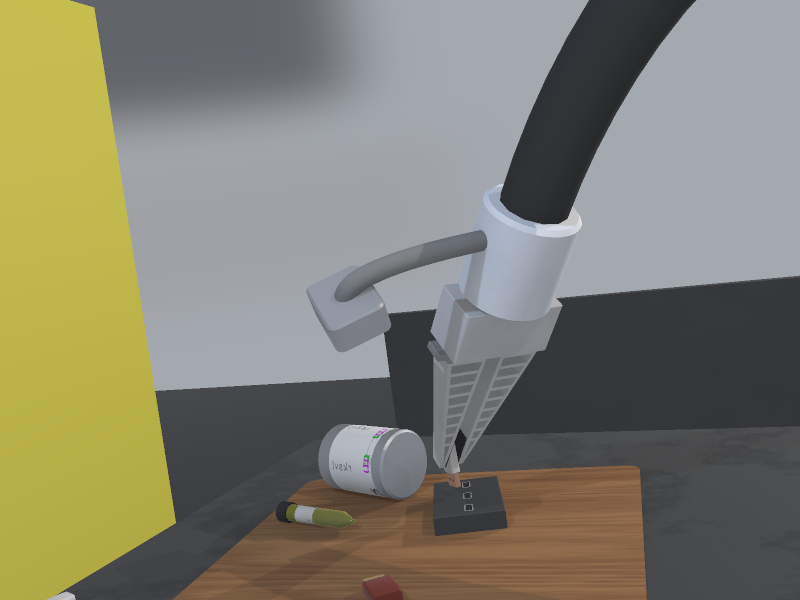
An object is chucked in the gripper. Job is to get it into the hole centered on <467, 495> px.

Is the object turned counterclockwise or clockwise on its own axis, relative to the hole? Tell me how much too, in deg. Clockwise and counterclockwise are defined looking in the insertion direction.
Can't tell exactly from this view: somewhere between 23.0° counterclockwise and 55.0° counterclockwise. A closer look or another angle would help.
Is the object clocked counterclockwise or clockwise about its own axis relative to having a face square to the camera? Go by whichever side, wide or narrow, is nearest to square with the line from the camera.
counterclockwise
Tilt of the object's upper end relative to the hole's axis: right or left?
left
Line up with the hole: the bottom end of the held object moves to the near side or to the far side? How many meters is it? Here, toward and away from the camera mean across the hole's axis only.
Can't tell exactly from this view: somewhere between 0.0100 m to the near side and 0.0010 m to the far side. I'd look again from closer, or from another side.
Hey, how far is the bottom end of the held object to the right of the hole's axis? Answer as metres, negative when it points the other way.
-0.0089
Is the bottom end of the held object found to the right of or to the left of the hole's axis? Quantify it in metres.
0.0089 m left
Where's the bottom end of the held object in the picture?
(455, 485)
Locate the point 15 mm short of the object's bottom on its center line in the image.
(451, 468)
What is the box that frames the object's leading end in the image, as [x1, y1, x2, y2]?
[449, 483, 461, 487]
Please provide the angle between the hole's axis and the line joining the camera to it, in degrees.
71.3
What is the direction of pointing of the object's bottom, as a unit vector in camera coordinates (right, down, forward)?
[0.19, 0.98, 0.08]
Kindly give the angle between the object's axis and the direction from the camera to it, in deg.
71.9
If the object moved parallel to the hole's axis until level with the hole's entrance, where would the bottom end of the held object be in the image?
(456, 494)
